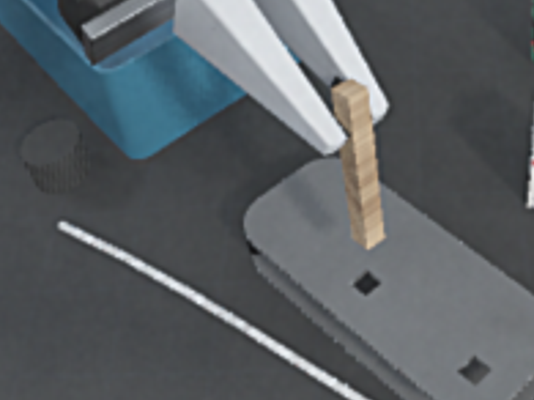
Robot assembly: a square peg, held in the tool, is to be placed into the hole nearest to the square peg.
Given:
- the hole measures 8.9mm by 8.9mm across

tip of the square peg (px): [368, 238]
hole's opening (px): [366, 282]
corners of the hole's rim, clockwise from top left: [349, 283], [366, 268], [383, 282], [365, 296]
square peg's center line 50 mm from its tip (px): [353, 120]
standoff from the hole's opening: 25.7 mm
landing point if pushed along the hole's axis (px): [373, 282]
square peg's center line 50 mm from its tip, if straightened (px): [356, 134]
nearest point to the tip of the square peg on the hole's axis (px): [360, 239]
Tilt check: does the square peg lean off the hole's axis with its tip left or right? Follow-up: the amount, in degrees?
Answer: 0°
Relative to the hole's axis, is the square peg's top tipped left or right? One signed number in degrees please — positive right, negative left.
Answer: 0
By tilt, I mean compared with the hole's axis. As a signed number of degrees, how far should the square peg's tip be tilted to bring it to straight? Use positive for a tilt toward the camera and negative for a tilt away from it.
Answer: -8°
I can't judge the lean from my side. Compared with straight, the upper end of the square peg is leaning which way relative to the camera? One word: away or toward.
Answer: away
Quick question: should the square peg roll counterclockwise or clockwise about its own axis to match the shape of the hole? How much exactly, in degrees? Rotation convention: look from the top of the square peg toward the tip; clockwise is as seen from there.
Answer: Can't tell exactly from this view: somewhere between 24° clockwise and 14° counterclockwise. A closer look or another angle would help.
